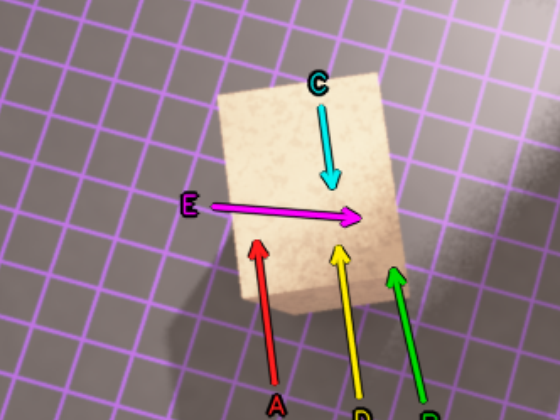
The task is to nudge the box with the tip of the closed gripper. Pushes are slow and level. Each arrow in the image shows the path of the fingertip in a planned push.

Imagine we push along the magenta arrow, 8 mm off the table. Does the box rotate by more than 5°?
Yes
